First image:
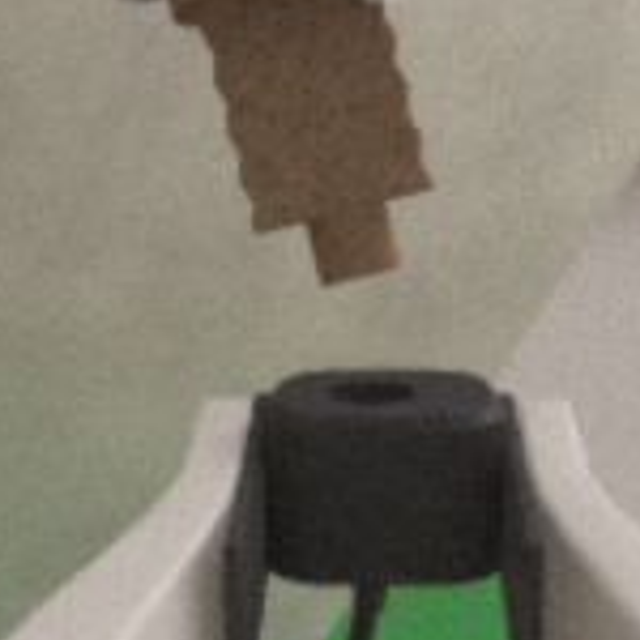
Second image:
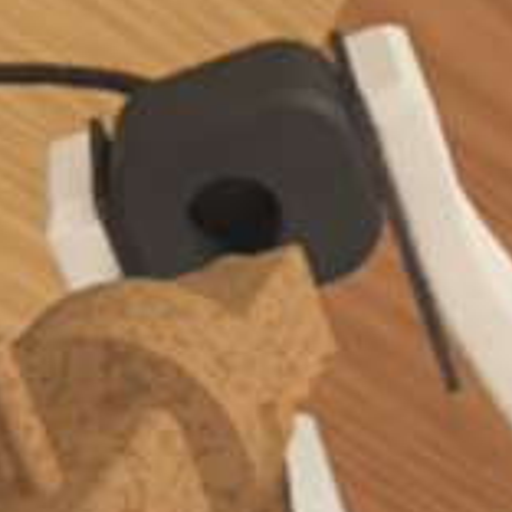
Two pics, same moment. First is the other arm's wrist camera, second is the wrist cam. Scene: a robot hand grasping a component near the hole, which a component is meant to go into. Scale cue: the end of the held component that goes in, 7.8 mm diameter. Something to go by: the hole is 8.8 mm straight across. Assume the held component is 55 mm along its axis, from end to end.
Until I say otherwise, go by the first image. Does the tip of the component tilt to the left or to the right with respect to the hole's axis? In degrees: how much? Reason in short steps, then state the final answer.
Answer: Tip at (362, 277)
20 mm back along its center line: (307, 68)
If it were straight, that would be at (361, 59)
The difference has a component of 54.3 px to the left
At about 10.95 px/mm, that's 54.3 / 10.95 = 5.0 mm
Its back end leans asin(5.0 / 20) = 14° that way, so its tip points to the right
Final answer: 14 degrees right
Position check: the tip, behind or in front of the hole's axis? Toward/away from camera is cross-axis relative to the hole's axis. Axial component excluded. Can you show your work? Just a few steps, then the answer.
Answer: The first image: tip at (362, 277), hole at (369, 392)
The second image: tip at (240, 298), hole at (234, 223)
Let g be the gap along the axis, d the offset away from the first image's camera, and s the offset to the right in the first image
s ≈ -0.7 mm
In the first image it looks 10.6 mm out along the axis: 0.97 g + 0.26 d = 10.6
In the second image it looks 6.3 mm out along the axis: 0.38 g - 0.9 d - 0.22 s = 6.3
Solving: g = 11.5 mm, d = -2.0 mm
Final answer: In front
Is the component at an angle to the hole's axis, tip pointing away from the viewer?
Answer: No
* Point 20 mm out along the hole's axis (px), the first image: (369, 184)
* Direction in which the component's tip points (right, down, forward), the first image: [0.25, 0.97, 0.03]
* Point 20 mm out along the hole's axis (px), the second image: (245, 318)
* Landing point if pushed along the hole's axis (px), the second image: (234, 245)
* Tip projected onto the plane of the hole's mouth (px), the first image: (362, 397)
